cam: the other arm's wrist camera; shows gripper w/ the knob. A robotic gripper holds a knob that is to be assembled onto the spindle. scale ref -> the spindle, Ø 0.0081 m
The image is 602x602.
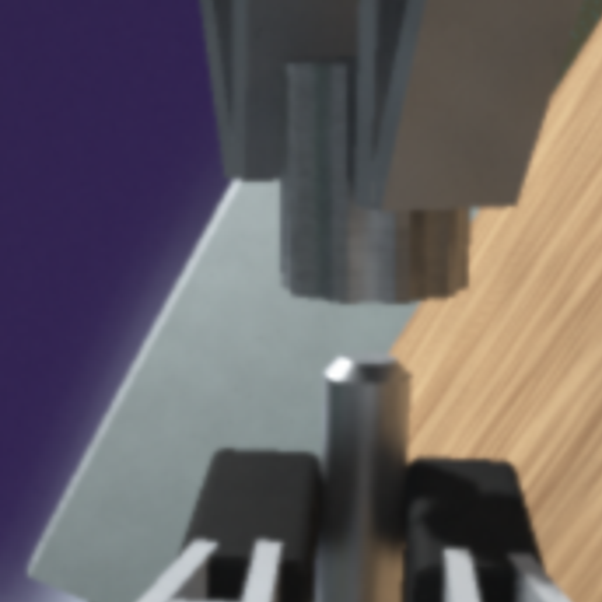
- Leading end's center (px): (375, 286)
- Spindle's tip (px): (368, 357)
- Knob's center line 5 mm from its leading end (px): (375, 231)
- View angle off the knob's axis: 79.1°
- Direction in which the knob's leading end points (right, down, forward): [0.01, 0.95, 0.32]
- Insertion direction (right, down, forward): [-0.04, 0.95, 0.31]
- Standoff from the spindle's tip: 7 mm
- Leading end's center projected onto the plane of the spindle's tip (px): (372, 362)

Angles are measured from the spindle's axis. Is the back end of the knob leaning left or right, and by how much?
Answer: Left, 2.5°

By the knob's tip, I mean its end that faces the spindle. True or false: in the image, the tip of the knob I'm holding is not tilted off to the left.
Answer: True

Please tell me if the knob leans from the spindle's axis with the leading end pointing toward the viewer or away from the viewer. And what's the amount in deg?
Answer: Away, 0.6°

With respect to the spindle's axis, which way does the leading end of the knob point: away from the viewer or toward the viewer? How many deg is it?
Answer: Away, 0.6°
